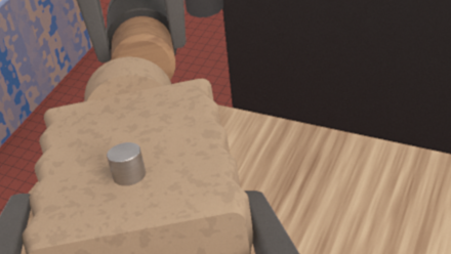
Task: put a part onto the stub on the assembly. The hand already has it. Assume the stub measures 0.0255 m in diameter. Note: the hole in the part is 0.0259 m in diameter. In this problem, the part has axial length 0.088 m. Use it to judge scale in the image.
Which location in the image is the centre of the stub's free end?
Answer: (143, 66)

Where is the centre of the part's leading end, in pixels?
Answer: (129, 97)

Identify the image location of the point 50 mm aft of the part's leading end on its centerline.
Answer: (134, 173)

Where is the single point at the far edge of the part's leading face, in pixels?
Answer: (131, 136)

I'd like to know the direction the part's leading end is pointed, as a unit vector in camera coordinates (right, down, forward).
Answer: [-0.05, -0.50, 0.86]

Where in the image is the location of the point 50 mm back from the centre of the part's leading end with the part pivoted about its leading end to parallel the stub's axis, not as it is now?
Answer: (130, 171)

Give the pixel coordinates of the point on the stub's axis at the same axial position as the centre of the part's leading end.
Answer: (144, 88)

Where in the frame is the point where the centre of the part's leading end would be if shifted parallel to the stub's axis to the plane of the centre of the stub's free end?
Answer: (128, 76)

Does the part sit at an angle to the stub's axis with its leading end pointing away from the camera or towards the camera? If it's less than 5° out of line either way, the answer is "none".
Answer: none

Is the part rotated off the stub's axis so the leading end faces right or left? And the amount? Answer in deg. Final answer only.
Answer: Left, 1.3°

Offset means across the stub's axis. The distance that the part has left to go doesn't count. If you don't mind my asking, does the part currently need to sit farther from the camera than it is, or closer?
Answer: closer

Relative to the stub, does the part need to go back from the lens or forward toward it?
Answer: Forward toward the lens, 3.7 mm.

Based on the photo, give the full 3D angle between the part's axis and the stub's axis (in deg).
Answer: 1.6°

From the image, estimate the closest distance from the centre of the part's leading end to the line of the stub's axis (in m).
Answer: 0.0068 m
